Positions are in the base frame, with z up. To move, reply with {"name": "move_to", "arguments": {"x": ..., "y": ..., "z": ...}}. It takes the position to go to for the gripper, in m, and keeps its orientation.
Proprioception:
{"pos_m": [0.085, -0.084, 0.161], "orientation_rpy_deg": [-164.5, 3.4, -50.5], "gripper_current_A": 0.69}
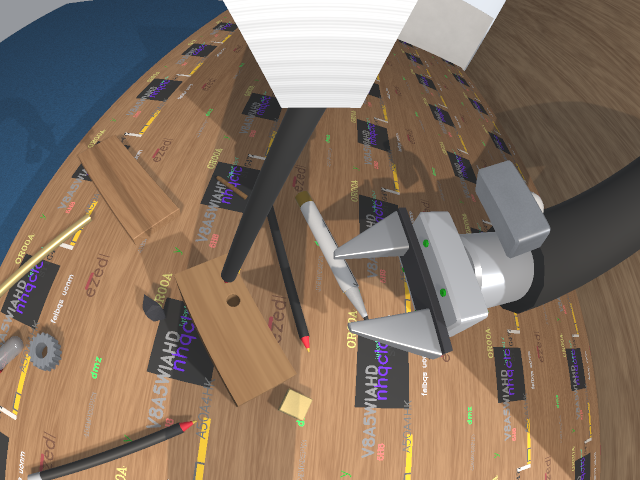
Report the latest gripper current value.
0.69 A

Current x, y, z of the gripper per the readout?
[0.085, -0.084, 0.161]
